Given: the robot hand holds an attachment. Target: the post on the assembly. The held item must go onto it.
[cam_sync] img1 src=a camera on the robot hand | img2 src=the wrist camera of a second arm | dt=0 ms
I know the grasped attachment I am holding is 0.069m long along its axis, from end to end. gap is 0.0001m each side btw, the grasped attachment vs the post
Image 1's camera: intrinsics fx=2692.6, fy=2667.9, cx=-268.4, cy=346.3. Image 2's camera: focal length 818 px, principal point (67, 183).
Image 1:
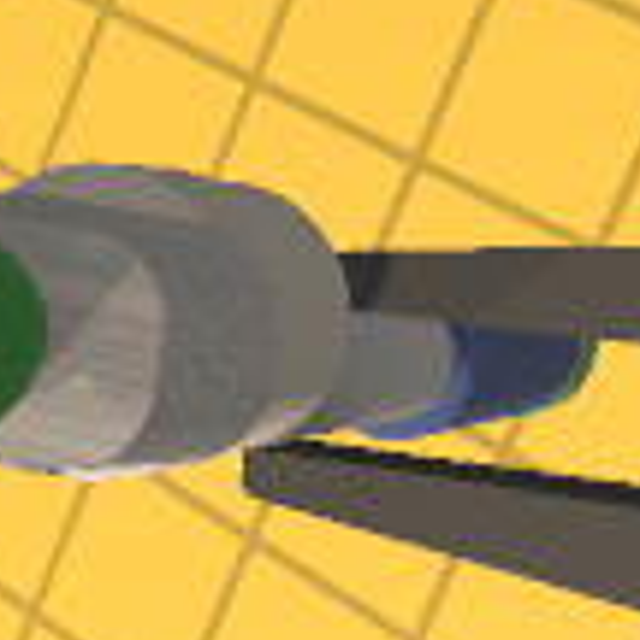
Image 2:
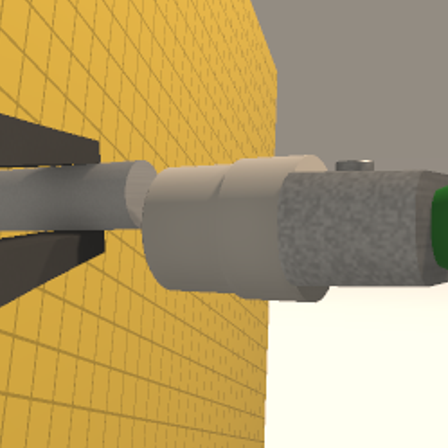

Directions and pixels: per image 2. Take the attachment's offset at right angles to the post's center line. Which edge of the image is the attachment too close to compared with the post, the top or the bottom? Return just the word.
bottom

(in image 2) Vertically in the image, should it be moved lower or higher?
Higher

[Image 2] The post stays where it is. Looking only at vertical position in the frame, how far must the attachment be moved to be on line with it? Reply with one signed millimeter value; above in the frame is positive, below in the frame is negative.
+5.8 mm

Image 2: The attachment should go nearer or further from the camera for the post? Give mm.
Further, 3.2 mm.

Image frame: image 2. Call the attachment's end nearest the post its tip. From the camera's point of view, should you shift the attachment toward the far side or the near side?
The far side

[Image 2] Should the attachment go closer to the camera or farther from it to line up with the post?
Farther
